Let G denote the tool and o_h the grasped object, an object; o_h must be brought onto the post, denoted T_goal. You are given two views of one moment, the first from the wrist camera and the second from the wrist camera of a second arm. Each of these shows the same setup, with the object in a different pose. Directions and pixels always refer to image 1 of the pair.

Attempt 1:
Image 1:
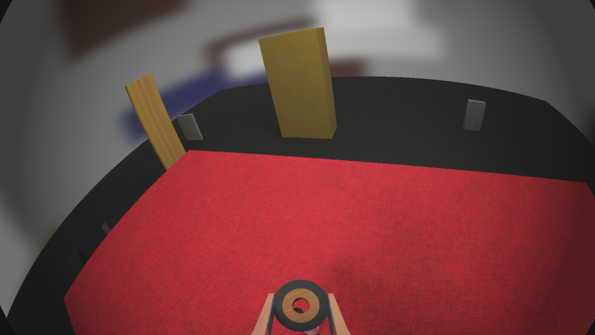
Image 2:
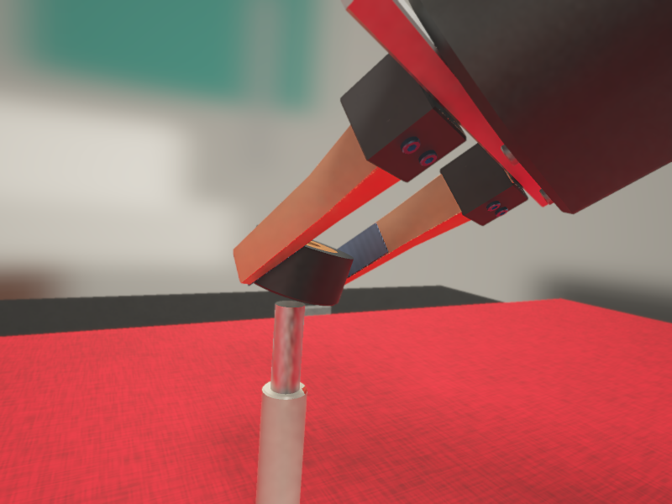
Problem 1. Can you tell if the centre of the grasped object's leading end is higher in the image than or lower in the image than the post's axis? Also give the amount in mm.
4 mm higher
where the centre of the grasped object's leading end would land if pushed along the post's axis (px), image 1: (302, 308)
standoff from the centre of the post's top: 4 mm

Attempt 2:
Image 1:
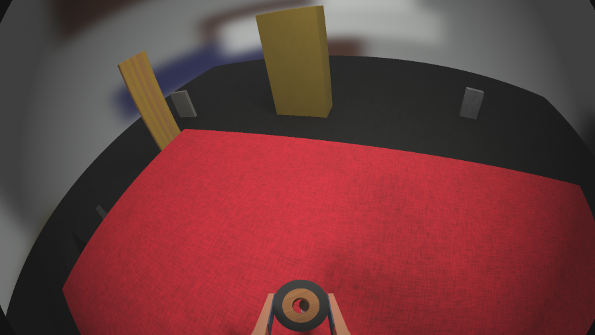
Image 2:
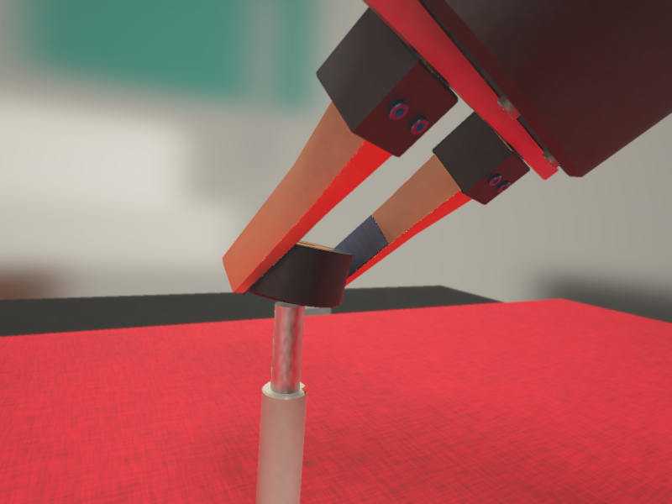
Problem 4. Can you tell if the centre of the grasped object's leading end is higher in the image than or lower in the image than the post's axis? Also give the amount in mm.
2 mm lower
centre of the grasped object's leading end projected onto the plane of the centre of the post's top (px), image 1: (301, 307)
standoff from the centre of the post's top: 4 mm

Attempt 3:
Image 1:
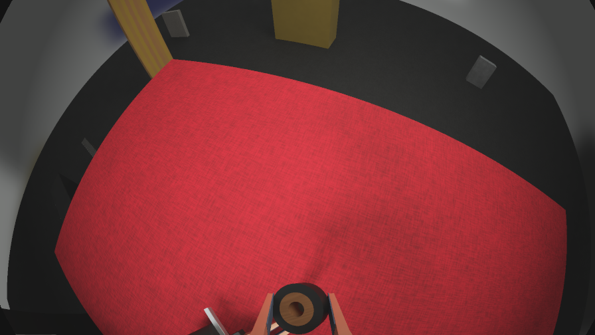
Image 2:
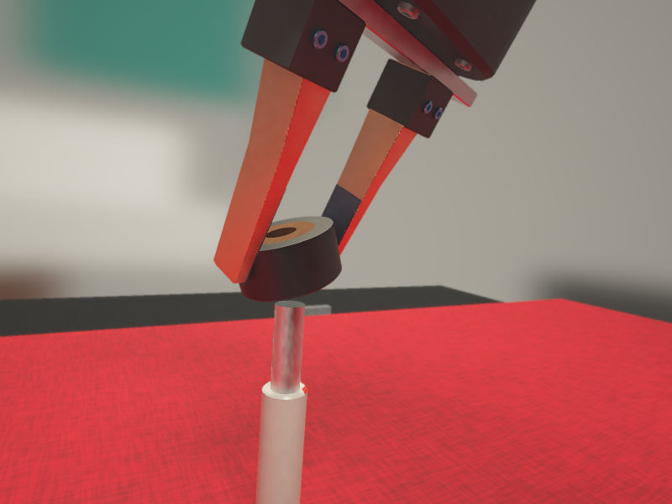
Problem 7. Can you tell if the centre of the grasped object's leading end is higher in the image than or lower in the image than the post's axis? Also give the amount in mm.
3 mm higher
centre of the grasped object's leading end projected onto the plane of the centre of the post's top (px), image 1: (305, 303)
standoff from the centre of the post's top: 8 mm

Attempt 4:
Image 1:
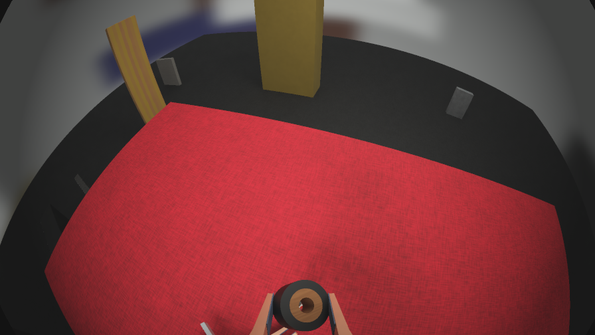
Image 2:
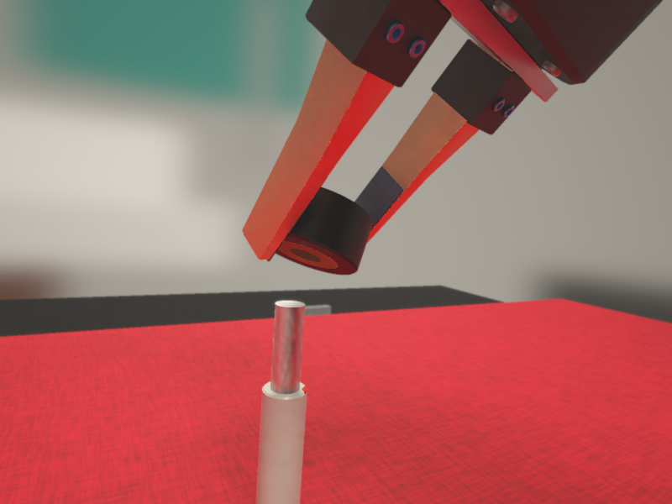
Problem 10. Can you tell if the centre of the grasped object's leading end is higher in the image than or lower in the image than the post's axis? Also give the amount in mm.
5 mm lower
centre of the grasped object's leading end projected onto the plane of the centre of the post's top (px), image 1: (296, 306)
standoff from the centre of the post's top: 17 mm

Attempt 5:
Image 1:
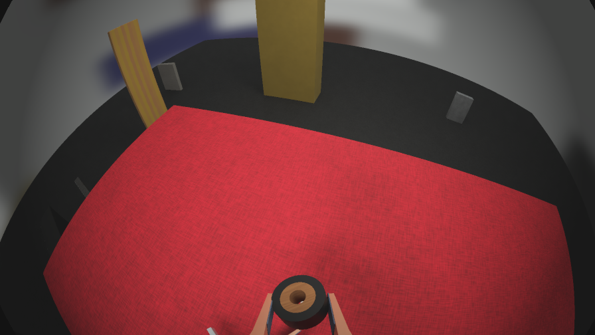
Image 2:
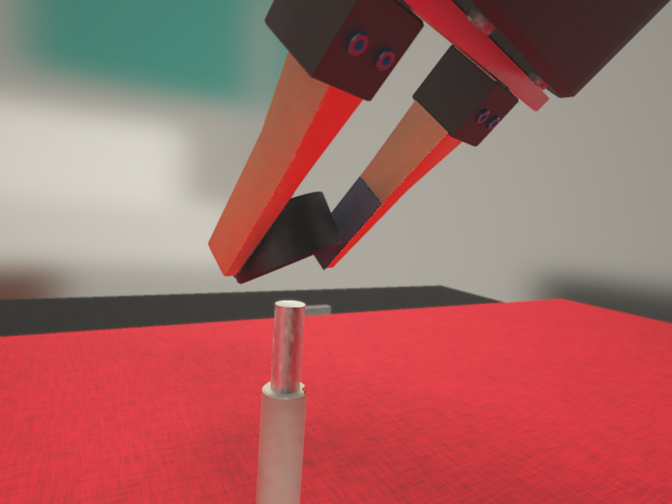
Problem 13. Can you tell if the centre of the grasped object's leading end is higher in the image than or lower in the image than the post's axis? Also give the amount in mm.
5 mm lower
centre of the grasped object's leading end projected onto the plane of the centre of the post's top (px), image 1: (303, 308)
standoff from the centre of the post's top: 14 mm
